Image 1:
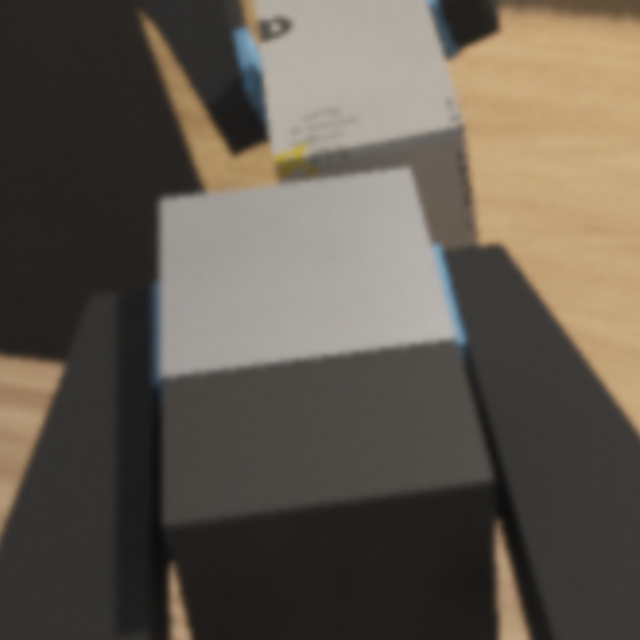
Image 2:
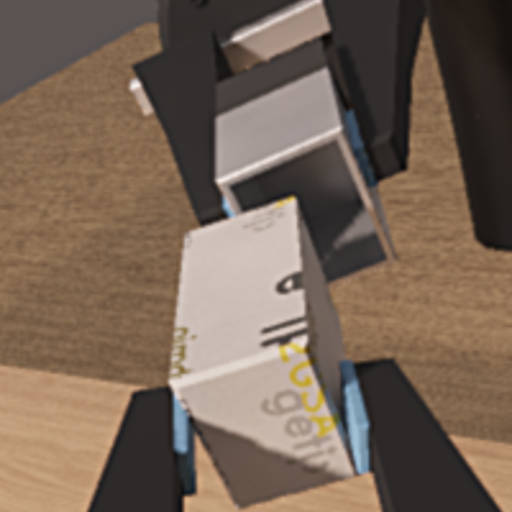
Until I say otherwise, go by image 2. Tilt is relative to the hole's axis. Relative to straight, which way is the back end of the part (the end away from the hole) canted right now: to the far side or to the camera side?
Camera side
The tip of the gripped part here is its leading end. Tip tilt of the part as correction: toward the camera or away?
As correction, the tip should be tilted 3° toward the camera.
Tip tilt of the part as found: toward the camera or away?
As found, the tip is tilted 3° away from the camera.
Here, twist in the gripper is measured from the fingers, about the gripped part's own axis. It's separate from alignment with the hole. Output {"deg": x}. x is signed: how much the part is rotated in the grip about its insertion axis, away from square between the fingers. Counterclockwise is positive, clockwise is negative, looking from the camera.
{"deg": 14}
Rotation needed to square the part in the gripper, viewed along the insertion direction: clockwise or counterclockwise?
Clockwise
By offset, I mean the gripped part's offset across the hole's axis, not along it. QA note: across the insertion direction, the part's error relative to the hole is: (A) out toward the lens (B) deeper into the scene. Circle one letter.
B
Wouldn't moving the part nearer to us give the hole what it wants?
Yes
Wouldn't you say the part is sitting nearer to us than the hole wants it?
No
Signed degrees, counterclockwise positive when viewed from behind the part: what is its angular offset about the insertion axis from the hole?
-4
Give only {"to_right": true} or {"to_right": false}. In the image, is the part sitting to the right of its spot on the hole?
{"to_right": false}
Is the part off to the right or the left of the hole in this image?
The left
